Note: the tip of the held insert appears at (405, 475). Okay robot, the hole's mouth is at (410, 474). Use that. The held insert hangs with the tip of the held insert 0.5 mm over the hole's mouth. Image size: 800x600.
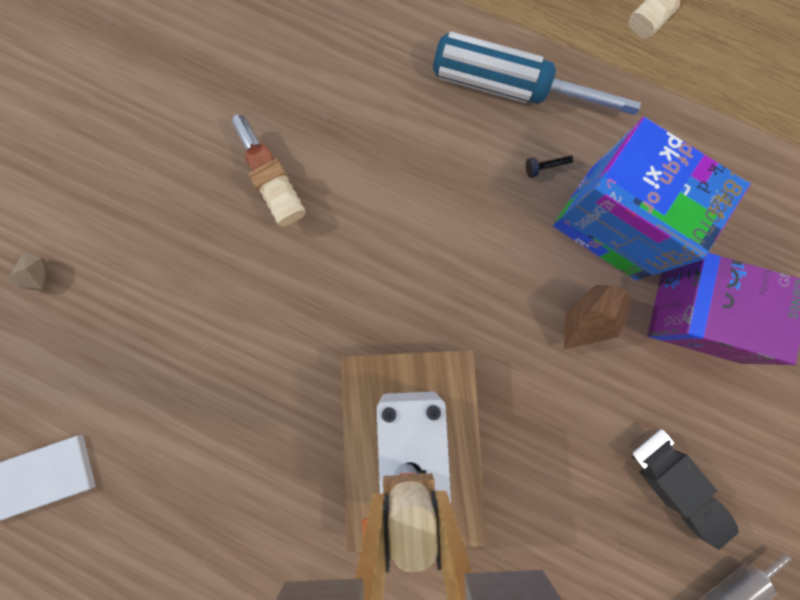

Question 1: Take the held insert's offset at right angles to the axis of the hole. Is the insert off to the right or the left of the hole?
It's off to the left.

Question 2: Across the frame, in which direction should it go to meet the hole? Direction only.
right

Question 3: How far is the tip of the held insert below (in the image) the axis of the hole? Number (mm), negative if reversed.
0.0

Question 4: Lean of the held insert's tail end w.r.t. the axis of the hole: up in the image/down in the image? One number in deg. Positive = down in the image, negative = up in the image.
-1

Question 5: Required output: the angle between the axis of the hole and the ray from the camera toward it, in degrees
15

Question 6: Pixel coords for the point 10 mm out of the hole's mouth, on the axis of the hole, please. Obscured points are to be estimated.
(410, 481)

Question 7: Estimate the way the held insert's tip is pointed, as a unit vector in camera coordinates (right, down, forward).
[-0.02, 0.15, 0.99]

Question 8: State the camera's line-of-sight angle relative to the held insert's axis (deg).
14

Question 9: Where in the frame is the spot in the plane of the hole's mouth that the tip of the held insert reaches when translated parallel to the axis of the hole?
(405, 474)
